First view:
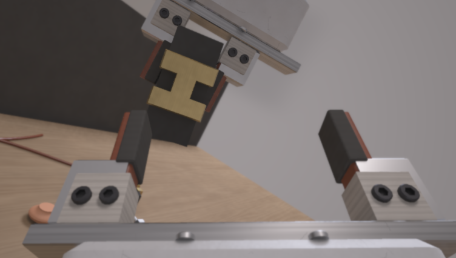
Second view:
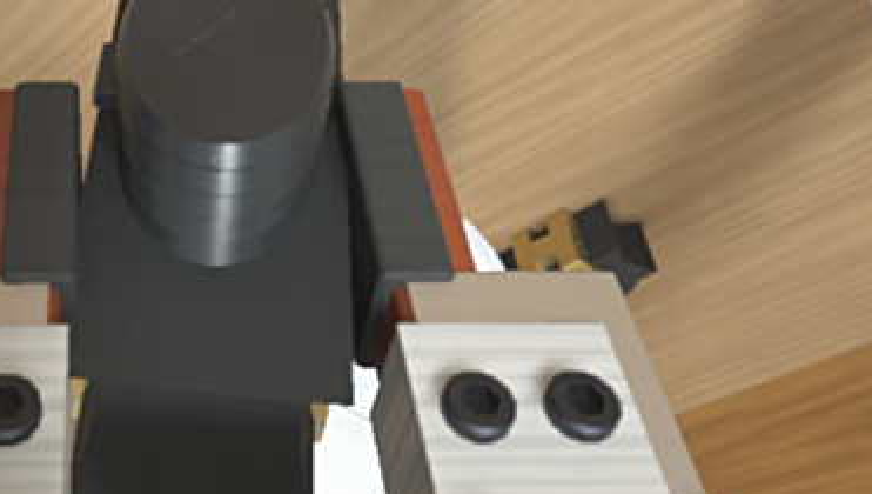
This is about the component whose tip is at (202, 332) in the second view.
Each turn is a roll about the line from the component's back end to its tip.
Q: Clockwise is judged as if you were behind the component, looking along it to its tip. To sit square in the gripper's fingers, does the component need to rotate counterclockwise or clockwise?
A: Counterclockwise

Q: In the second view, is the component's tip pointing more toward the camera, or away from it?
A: Away
